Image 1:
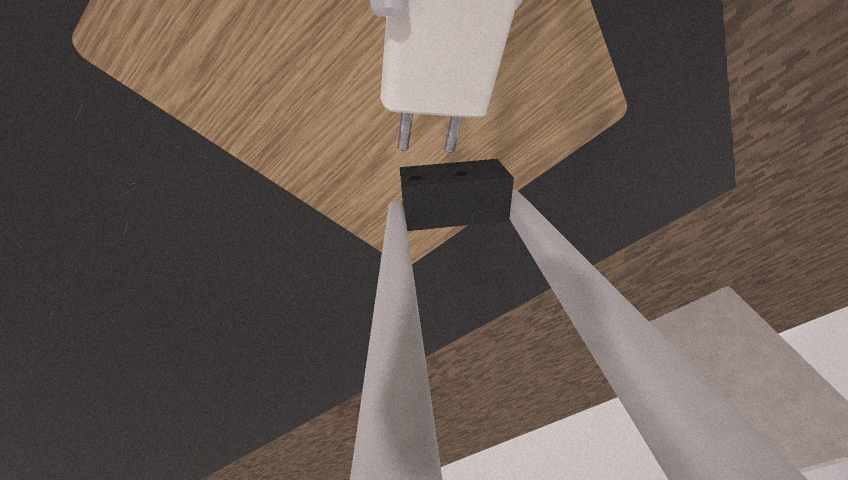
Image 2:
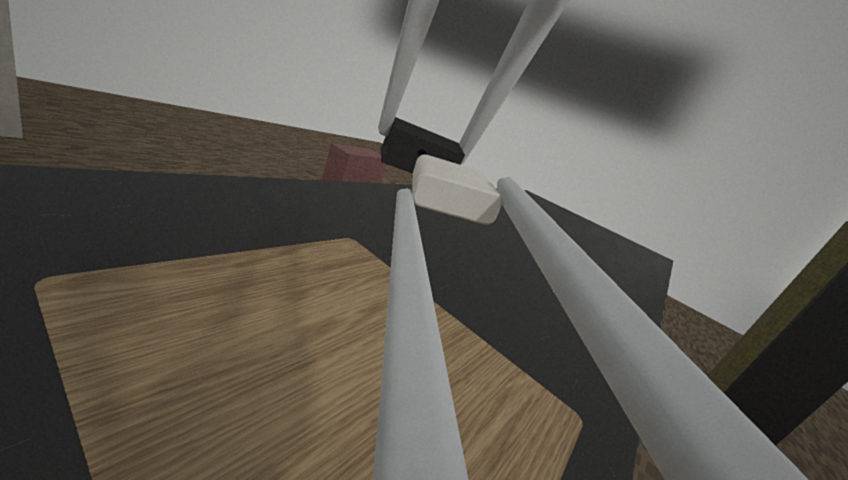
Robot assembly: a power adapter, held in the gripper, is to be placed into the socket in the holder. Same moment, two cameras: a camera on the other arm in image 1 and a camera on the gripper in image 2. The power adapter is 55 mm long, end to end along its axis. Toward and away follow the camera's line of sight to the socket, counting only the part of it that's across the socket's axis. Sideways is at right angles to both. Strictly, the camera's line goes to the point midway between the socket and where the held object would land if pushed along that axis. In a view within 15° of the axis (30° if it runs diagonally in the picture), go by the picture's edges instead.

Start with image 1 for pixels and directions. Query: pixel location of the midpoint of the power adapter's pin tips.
[426, 149]

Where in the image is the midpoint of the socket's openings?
[438, 175]

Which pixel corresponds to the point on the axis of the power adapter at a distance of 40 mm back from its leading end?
[446, 34]

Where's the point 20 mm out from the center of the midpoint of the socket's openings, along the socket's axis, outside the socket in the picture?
[437, 126]

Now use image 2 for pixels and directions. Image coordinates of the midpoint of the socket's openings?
[436, 158]

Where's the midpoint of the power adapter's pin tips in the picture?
[447, 169]

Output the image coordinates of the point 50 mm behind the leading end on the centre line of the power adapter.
[456, 196]

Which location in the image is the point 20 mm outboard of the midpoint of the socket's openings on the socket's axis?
[441, 174]

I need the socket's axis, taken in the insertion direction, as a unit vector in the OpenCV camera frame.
[-0.13, -0.60, 0.79]

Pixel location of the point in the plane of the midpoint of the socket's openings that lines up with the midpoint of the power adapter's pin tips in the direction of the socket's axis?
[443, 160]

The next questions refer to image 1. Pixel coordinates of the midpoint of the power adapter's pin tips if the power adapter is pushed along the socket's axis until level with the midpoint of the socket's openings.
[427, 177]

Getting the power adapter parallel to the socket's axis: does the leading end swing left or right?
Right

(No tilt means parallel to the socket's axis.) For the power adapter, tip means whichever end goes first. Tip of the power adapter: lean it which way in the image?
Right

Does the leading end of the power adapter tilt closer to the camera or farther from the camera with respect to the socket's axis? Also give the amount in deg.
Farther, 7°

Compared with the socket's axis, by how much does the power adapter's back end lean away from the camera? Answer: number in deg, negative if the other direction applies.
-7

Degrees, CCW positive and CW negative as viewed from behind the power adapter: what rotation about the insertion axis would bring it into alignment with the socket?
-7°

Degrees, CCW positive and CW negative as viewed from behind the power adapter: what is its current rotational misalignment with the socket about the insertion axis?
7°

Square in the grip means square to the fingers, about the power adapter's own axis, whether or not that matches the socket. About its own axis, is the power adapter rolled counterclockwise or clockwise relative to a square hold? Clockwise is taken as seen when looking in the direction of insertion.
Clockwise

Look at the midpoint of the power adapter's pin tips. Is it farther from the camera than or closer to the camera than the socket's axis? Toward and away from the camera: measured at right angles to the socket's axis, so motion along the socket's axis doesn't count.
Closer

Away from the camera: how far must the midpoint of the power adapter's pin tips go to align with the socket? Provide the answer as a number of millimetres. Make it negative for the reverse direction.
+1.2

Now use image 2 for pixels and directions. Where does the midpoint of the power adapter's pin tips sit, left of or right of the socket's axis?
Right

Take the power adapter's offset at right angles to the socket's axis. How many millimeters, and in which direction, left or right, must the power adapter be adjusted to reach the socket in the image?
3.7 mm, left
